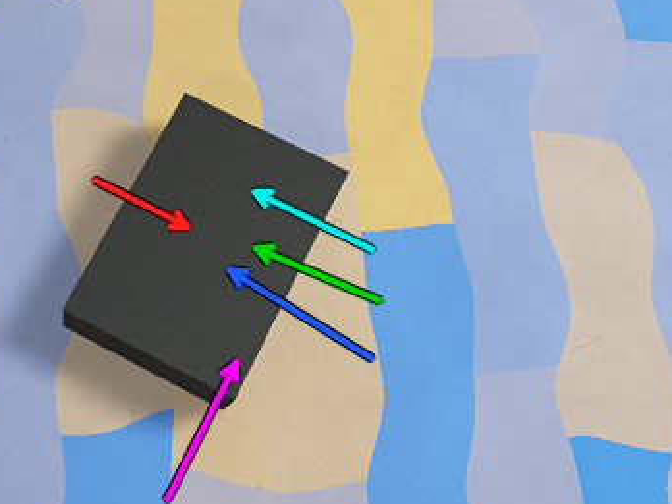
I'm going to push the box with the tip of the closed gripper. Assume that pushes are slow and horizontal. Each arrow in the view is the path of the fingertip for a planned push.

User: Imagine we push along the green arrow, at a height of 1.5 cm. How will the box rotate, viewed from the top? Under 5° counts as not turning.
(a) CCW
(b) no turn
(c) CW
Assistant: a
